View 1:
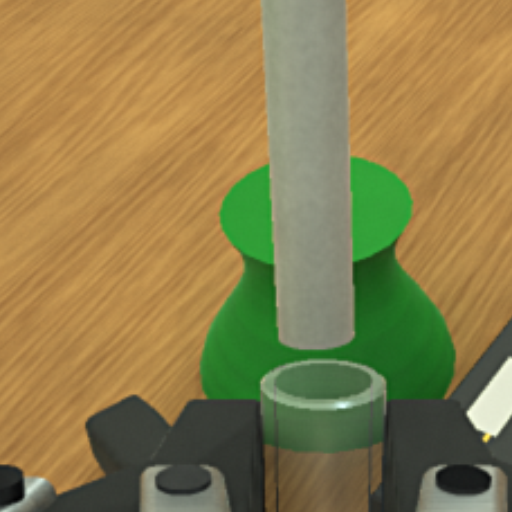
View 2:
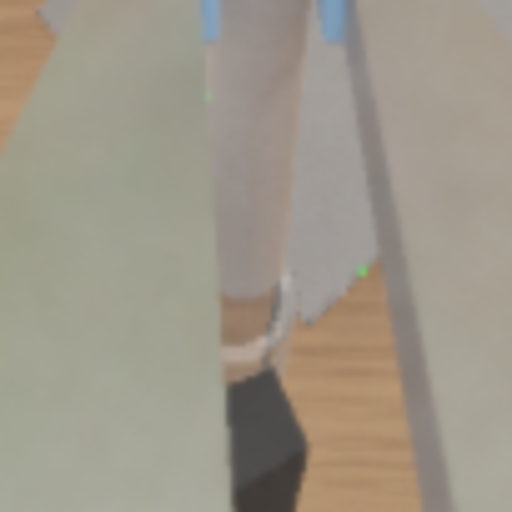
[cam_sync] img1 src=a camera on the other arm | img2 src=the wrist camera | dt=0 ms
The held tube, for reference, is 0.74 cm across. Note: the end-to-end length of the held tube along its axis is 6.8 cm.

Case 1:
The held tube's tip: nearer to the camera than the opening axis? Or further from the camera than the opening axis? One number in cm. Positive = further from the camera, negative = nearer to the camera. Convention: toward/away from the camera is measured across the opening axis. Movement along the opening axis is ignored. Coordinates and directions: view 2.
+0.13

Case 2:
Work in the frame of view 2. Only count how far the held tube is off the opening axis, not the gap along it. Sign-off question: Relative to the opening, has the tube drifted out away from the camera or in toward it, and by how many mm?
Out away from the camera, 1.3 mm

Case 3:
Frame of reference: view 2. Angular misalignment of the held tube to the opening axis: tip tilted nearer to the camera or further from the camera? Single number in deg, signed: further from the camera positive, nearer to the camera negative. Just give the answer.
-1
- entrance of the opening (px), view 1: (323, 380)
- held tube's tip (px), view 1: (316, 335)
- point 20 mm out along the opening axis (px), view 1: (323, 175)
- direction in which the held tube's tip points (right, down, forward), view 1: [0.03, 0.91, 0.41]
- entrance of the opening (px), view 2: (228, 293)
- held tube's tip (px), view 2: (242, 258)
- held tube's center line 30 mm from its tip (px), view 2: (256, 66)
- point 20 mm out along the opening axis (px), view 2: (245, 178)
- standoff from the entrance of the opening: 0.41 cm
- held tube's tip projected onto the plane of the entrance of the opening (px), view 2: (239, 281)
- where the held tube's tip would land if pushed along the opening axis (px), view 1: (316, 375)
